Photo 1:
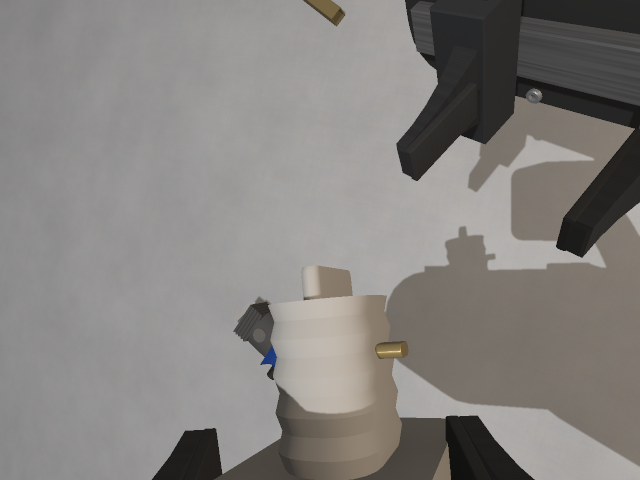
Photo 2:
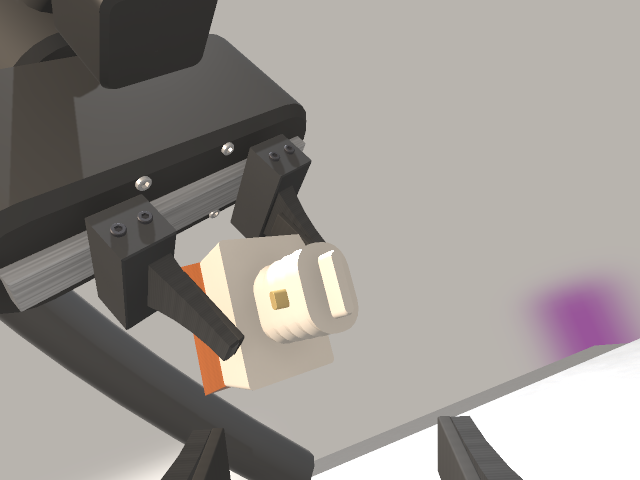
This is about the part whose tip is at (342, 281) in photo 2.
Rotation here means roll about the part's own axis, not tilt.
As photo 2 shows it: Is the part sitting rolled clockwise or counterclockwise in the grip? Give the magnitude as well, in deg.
24° clockwise

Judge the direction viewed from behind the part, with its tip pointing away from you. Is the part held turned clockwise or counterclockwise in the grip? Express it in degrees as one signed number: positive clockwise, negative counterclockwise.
-24

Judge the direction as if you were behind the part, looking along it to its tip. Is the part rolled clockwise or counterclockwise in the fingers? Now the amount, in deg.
24° counterclockwise

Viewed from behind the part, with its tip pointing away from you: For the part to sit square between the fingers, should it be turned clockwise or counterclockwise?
Clockwise
